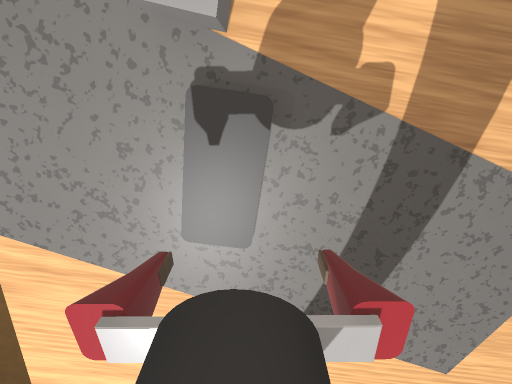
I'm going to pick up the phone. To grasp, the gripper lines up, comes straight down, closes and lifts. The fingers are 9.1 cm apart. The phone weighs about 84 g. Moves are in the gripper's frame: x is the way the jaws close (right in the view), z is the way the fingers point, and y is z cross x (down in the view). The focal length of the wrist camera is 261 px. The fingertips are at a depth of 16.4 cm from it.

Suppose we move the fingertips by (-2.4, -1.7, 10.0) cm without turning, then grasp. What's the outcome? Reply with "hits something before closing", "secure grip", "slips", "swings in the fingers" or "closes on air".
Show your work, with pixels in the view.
Open fingertips: (176, 177) and (271, 176)
Their height above the table: 0.6 cm
Way in: clear.
The fingers overlap it by 0.4 cm from their tips.
Width at the pads: 7.5 cm
Once gripped, the pads press on it about 10° from head-on.
Weight: about 84 g
Center of mass: (223, 175), 0.2 cm horizontally from the middle of where it's gripped
The pads can hold that.
Answer: secure grip
